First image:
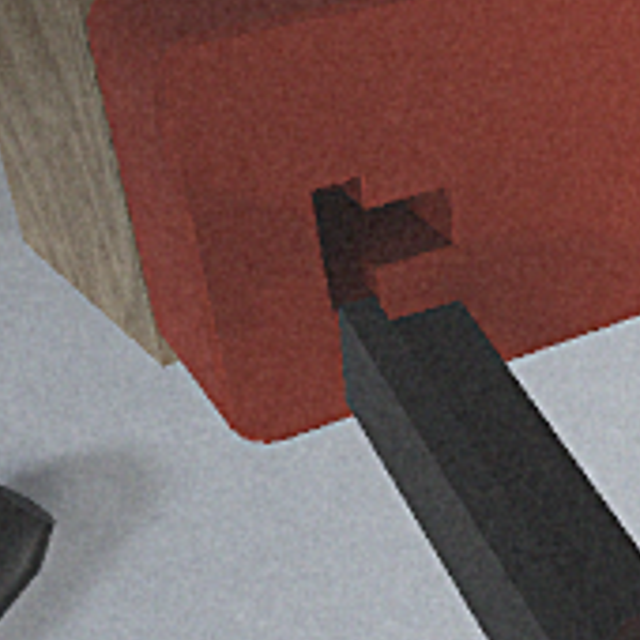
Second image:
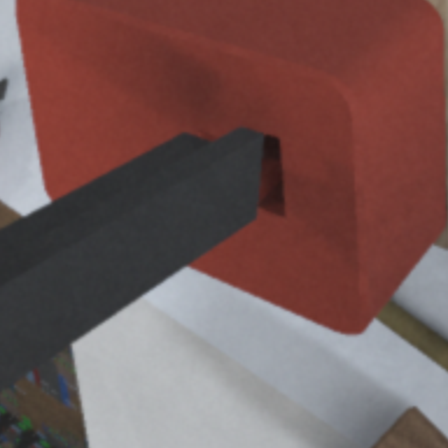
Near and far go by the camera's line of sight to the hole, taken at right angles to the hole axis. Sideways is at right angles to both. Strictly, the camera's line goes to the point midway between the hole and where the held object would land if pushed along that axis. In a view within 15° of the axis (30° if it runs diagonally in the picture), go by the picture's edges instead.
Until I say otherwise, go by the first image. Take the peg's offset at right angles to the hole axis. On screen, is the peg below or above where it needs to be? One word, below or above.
below
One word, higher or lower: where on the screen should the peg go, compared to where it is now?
higher
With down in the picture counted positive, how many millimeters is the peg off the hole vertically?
6.5 mm
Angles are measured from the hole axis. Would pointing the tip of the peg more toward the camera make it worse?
Yes
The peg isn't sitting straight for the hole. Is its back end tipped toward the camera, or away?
Away
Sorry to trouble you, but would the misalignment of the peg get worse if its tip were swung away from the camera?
No
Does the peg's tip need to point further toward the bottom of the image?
Yes
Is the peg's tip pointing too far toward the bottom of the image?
No
